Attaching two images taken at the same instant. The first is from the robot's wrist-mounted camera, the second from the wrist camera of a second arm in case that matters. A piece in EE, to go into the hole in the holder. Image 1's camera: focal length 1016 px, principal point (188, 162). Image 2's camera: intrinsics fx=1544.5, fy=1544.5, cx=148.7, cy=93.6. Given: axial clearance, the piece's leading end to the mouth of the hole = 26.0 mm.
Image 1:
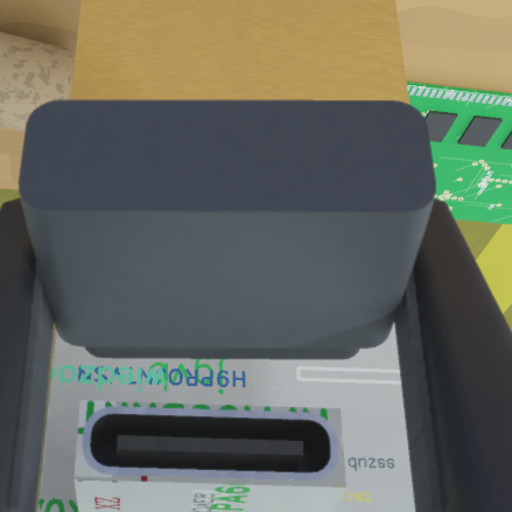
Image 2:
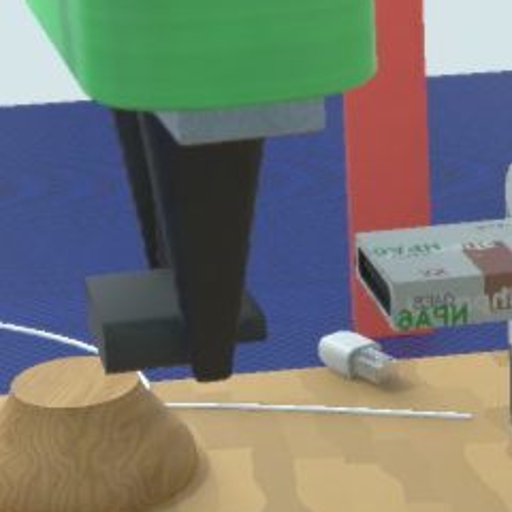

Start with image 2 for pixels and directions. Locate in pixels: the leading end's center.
(251, 305)

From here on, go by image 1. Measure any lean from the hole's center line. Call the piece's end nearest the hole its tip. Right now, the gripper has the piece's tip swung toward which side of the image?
Right

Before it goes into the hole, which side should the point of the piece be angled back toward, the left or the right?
It should be angled back toward the left.

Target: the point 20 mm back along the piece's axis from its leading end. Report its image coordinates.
(224, 235)

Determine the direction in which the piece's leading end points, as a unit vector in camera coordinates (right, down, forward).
[0.02, 0.57, 0.82]

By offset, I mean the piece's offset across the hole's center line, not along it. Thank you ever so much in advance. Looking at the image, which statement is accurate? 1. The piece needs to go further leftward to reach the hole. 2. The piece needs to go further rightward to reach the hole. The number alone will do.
2

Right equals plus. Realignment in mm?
1.0 mm

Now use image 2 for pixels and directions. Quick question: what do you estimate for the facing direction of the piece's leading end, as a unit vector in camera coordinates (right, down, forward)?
[0.99, -0.10, 0.14]

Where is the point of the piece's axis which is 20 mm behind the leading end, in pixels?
(155, 317)

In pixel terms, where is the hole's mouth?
(373, 280)

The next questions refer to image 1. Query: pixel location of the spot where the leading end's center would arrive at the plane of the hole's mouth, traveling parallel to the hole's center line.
(206, 422)

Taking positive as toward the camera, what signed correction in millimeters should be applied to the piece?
+2.5 mm

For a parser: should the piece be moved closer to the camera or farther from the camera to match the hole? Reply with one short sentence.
It should be moved closer to the camera.

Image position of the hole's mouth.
(210, 443)

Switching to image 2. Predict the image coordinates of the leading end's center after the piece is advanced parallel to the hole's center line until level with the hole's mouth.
(374, 293)

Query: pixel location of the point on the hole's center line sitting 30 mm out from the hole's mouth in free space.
(230, 294)

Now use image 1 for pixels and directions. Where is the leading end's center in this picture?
(221, 333)

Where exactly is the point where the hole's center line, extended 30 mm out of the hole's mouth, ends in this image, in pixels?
(230, 340)

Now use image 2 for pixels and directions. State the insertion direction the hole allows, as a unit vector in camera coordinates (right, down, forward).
[0.99, -0.09, 0.08]

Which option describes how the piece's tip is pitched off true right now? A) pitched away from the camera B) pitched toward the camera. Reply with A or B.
A

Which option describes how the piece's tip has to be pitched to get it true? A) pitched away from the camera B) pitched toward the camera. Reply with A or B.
B

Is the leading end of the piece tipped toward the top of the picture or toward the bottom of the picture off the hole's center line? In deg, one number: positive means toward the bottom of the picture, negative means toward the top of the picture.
-1
